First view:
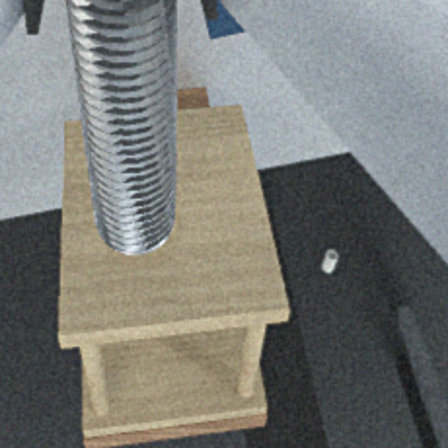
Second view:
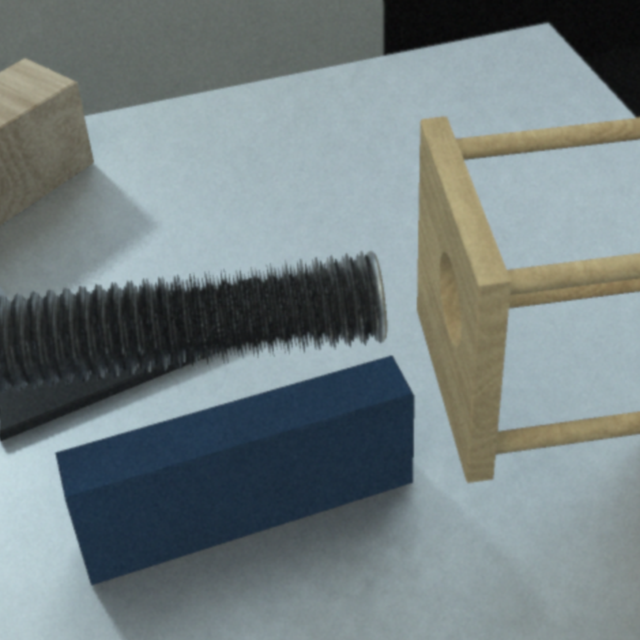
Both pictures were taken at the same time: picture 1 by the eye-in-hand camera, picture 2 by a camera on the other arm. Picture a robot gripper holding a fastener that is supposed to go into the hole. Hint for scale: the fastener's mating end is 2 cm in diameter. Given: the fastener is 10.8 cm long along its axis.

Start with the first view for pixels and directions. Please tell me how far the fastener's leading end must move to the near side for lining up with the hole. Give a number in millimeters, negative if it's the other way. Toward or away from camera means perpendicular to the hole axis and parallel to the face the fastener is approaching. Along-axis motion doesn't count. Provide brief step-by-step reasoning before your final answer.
The first view: leading end at (135, 216), hole at (142, 228)
The second view: leading end at (379, 296), hole at (450, 299)
Let g be the gap along the axis, d the offset away from the first view's camera, and s the offset to the right in the first view
s ≈ -1.4 mm
In the first view it looks 2.7 mm out along the axis: 0.46 g + 0.89 d + 0.01 s = 2.7
In the second view it looks 14.4 mm out along the axis: 0.98 g + 0.13 d + 0.13 s = 14.4
Solving: g = 15.5 mm, d = -5.0 mm
Final answer: -5.0

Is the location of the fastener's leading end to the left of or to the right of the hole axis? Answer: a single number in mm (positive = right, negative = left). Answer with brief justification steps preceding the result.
Leading end at (135, 216), hole at (142, 228)
Gap along the axis ≈ 15.5 mm
Pushed straight in, it lands at (138, 248)
Its miss has a component of 5.4 px left
Scale that way ≈ 3.85 px/mm
Offset = 5.4 / 3.85 = 1.4 mm
Final answer: -1.4
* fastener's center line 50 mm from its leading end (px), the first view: (127, 83)
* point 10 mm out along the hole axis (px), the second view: (404, 305)
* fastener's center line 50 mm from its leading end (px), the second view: (138, 326)
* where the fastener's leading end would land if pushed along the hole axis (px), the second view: (452, 286)

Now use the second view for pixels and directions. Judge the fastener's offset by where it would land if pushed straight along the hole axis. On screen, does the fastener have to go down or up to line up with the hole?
Down

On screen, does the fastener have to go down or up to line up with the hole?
Down
